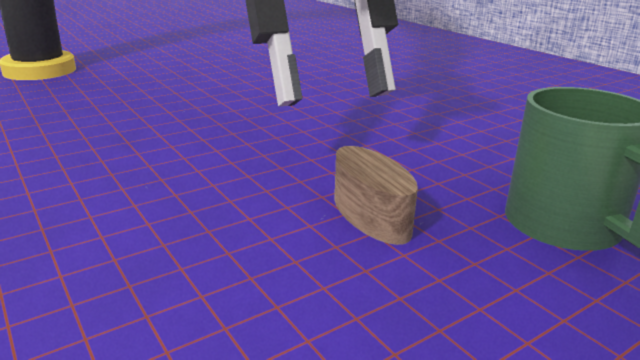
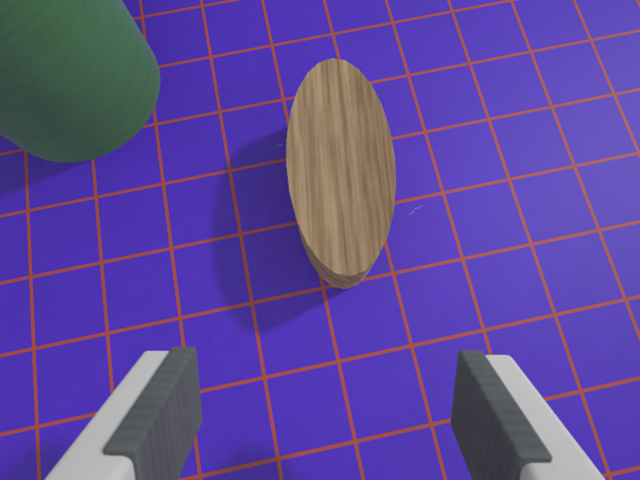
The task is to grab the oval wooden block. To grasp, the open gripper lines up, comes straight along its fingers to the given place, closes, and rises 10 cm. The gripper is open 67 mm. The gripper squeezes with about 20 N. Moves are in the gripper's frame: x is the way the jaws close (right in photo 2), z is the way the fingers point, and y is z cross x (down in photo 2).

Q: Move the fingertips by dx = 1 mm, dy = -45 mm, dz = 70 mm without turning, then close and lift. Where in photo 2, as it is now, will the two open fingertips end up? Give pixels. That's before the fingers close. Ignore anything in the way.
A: (245, 177) and (414, 178)

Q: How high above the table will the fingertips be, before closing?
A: 26 mm

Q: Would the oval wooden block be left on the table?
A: No.
